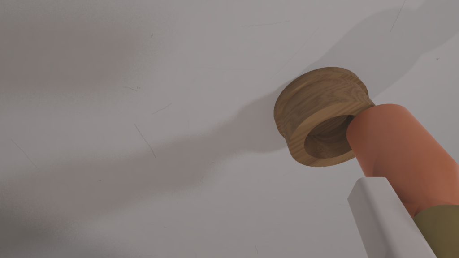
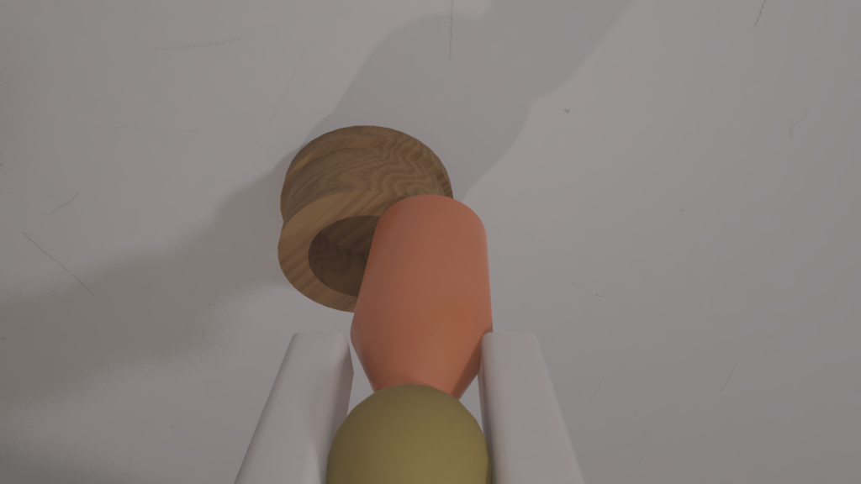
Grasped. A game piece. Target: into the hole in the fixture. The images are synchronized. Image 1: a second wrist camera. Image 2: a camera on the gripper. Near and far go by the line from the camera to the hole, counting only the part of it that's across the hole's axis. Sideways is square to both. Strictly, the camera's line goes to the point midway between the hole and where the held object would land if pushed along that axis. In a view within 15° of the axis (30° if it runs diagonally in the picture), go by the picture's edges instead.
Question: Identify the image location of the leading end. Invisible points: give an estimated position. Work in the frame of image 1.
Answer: [377, 128]

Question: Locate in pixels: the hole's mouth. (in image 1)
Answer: [335, 138]

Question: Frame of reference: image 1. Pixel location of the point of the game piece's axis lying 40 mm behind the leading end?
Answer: [435, 213]

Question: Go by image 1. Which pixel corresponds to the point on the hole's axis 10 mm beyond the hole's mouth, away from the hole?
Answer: [344, 155]

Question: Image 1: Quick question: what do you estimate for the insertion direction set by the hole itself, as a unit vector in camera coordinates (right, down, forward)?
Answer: [-0.08, -0.69, 0.72]

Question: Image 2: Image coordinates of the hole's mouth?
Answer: [368, 260]

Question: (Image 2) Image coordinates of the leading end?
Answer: [430, 240]

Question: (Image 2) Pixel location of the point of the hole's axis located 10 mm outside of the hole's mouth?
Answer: [367, 292]

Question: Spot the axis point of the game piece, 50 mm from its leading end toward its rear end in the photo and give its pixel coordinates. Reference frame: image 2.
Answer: [409, 465]

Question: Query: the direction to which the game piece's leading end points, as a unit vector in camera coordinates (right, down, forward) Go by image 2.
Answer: [0.06, -0.63, 0.78]

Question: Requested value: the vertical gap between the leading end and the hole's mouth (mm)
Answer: 2.8 mm

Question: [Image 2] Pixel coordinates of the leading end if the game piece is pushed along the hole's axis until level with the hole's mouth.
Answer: [429, 232]

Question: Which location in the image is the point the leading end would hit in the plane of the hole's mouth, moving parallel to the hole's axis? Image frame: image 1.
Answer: [374, 123]

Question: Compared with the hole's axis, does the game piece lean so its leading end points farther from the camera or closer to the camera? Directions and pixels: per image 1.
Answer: Farther

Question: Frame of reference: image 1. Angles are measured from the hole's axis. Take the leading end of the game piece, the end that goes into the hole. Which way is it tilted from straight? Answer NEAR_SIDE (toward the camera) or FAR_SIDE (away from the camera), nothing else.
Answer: FAR_SIDE

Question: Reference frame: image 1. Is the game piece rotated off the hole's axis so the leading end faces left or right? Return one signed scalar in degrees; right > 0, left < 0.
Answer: 3

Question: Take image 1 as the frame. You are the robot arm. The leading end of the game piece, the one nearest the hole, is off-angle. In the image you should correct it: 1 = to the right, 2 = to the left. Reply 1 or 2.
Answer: 2

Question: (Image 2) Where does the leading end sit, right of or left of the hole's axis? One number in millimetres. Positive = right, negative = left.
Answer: 14.7

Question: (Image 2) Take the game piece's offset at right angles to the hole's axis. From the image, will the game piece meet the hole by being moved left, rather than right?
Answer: Yes
